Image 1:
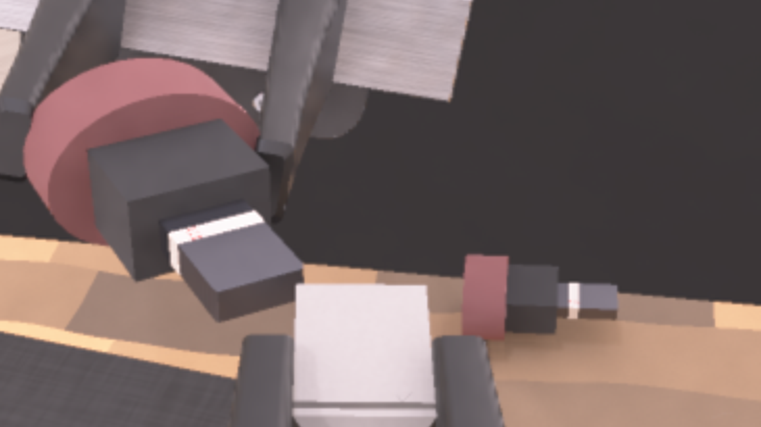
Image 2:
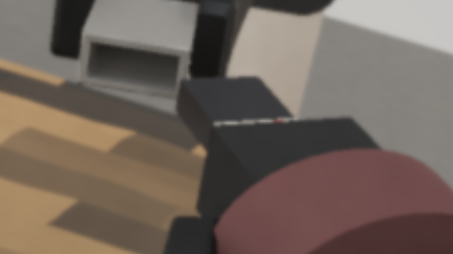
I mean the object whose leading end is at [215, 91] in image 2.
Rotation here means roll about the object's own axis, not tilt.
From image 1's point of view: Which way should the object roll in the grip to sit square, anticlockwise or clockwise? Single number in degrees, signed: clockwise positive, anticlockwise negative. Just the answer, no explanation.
12

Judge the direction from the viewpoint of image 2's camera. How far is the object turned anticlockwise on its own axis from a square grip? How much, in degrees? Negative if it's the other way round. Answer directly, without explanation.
-12
